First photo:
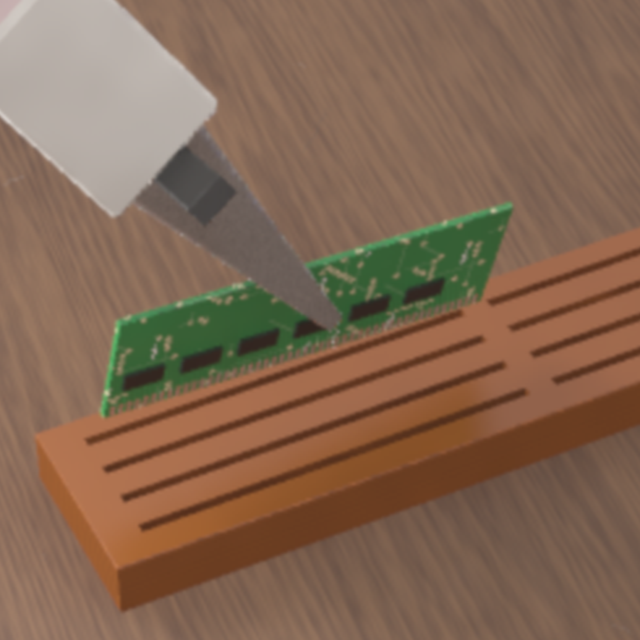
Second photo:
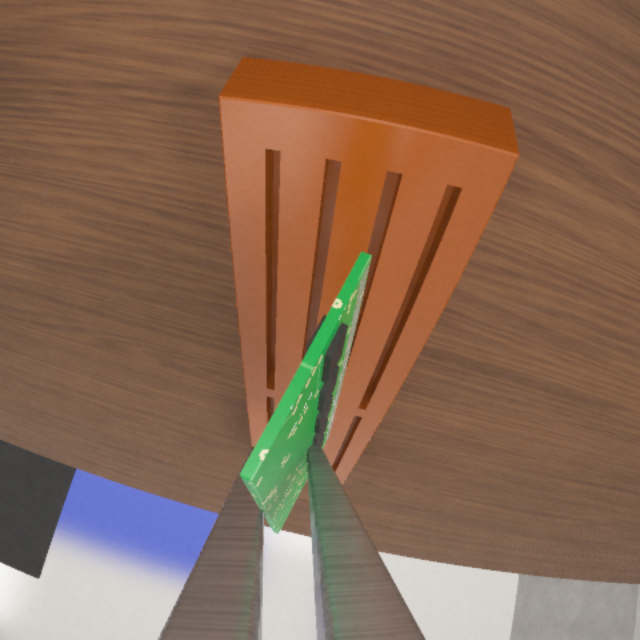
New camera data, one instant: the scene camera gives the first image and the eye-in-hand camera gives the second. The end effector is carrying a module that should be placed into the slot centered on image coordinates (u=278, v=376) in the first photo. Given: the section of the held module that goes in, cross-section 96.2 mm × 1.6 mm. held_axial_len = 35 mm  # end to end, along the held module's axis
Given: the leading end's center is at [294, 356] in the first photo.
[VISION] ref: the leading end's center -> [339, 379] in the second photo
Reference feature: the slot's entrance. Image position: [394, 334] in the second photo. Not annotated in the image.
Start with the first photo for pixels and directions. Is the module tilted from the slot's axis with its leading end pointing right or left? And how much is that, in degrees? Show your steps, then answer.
Leading end at [294, 356]
30 mm back along its center line: [317, 274]
If it were straight, that would be at [292, 254]
The difference has a component of 24.0 px right
At about 4.6 px/mm, that's 24.0 / 4.6 = 5.2 mm
Its tail end leans asin(5.2 / 30) = 10° that way, so its leading end points left
Answer: left, 10 degrees

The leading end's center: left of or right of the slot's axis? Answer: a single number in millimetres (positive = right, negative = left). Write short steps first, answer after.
Leading end at [294, 356], slot at [278, 376]
Gap along the axis ≈ 15.4 mm
Pushed straight in, it lands at [296, 406]
Its miss has a component of 16.8 px right
Scale that way ≈ 4.34 px/mm
Offset = 16.8 / 4.34 = 3.9 mm
Answer: 3.9

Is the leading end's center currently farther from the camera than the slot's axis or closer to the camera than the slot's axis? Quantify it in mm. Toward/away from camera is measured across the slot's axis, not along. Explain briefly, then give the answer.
The first photo: leading end at [294, 356], slot at [278, 376]
The second photo: leading end at [339, 379], slot at [394, 334]
Let g be the gap along the axis, d the offset away from the first photo's camera, and s the offset to the right in the first photo
s ≈ 3.9 mm
In the first photo it looks 4.2 mm out along the axis: 0.74 g + 0.68 d = 4.2
In the second photo it looks -10.9 mm across the axis (right is positive): 0.83 d - 0.55 s = -10.9
Solving: g = 15.4 mm, d = -10.5 mm
Answer: closer, 10.5 mm

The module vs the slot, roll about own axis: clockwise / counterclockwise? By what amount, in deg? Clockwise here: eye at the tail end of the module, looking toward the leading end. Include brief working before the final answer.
Across its leading end, its midline runs from [111, 413] to [469, 302]
Matched to the slot, that would run from [109, 409] to [471, 305]
So it's rolled about 1° counterclockwise
Answer: counterclockwise, 1 degree

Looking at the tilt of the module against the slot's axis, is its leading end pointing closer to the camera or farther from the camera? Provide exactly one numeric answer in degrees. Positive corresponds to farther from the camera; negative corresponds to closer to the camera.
11

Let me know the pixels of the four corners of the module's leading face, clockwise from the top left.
[110, 410], [468, 299], [471, 305], [113, 416]

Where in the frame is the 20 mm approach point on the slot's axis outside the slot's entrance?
[276, 310]

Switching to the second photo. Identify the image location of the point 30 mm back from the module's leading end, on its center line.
[277, 499]

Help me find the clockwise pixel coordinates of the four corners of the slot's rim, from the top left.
[444, 190], [459, 194], [366, 408], [358, 406]

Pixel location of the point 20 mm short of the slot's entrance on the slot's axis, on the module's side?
[384, 410]

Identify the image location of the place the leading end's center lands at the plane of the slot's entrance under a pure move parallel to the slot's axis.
[350, 323]
